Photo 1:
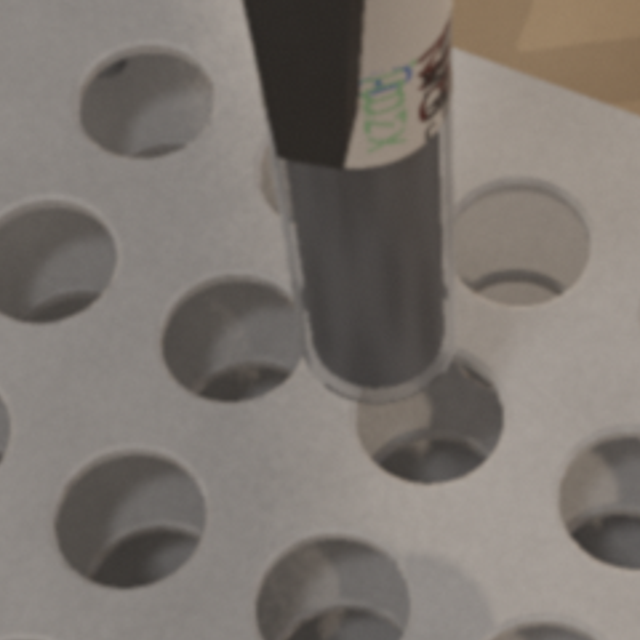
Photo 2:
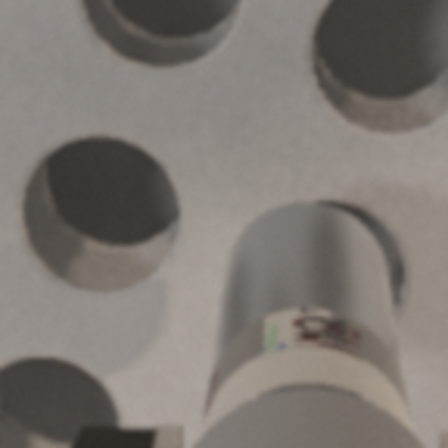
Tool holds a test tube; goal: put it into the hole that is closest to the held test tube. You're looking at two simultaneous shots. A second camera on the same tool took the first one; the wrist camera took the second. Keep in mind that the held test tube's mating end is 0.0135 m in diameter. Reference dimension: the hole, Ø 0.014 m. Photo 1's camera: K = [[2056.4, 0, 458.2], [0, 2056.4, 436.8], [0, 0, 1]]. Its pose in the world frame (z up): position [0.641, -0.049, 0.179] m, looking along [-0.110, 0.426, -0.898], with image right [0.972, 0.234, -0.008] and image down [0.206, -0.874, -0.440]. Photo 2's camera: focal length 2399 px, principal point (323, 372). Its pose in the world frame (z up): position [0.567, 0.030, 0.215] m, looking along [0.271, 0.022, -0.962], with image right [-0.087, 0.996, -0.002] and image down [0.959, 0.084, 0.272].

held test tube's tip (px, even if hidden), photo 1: (378, 339)
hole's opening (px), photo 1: (429, 414)
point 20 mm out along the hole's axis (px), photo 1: (424, 307)
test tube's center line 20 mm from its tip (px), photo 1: (367, 211)
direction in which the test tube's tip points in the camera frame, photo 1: [0.01, 0.45, 0.89]
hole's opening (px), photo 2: (326, 279)
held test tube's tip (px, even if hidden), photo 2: (305, 281)
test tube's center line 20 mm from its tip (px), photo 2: (306, 345)
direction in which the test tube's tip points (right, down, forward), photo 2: [-0.01, -0.27, 0.96]
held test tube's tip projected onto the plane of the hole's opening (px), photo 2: (307, 237)
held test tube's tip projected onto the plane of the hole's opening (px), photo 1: (386, 424)
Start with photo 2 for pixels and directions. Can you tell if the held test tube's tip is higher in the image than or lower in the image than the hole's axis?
higher
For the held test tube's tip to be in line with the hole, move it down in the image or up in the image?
down
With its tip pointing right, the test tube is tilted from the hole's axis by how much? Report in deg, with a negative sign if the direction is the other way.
-1
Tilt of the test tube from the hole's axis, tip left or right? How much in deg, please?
left, 1 degree
